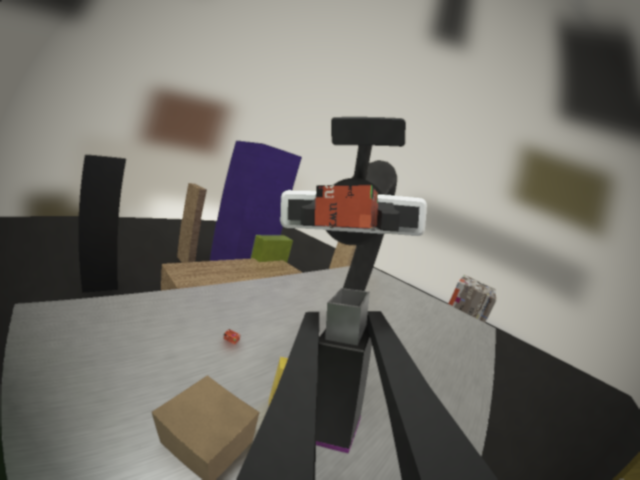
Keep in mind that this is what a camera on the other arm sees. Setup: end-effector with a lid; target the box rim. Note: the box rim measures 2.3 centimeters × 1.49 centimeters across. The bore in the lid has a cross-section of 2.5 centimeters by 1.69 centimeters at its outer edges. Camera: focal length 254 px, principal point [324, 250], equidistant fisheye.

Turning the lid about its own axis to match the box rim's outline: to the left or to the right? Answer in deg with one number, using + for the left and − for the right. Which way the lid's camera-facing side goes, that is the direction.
2

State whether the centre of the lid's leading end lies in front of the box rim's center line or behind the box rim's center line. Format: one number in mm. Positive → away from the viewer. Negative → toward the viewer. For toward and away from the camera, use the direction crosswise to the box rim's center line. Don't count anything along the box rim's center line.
-8.8

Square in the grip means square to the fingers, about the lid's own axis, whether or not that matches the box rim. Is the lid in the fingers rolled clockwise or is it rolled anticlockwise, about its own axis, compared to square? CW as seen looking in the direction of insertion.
Clockwise

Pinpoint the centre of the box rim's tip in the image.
[350, 296]

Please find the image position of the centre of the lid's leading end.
[349, 226]

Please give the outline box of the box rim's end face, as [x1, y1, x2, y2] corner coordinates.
[327, 288, 369, 307]

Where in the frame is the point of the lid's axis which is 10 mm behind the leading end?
[350, 201]

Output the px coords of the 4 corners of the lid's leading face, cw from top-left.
[314, 226], [333, 224], [377, 226], [370, 228]

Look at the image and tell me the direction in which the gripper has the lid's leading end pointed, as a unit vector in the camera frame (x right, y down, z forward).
[-0.03, 0.99, 0.13]

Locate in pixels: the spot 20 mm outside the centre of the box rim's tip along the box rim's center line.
[353, 254]

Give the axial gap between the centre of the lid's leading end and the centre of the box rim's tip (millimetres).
33.0

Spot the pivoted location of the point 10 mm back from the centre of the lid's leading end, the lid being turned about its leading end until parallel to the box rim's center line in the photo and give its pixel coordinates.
[350, 201]

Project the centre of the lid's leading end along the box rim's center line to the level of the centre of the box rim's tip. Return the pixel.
[344, 303]
